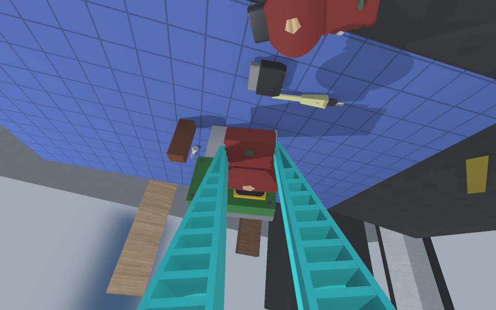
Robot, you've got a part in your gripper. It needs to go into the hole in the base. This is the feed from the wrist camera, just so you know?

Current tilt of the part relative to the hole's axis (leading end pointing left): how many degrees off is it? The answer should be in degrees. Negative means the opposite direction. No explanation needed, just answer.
0
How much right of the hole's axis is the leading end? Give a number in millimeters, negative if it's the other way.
-0.1
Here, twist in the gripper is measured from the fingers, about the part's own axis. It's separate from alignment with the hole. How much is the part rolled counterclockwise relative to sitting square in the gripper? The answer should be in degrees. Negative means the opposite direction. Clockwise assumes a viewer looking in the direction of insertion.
-9
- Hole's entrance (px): [250, 189]
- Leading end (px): [250, 187]
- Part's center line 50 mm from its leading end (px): [250, 161]
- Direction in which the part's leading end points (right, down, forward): [0.01, 0.53, 0.85]
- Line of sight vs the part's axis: 23°
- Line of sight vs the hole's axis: 23°
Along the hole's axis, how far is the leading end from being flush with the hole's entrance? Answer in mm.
Can't tell exactly from this far: probably 0 to 10 mm. A closer look would settle it.
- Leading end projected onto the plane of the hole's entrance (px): [250, 189]
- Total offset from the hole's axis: 0.2 mm
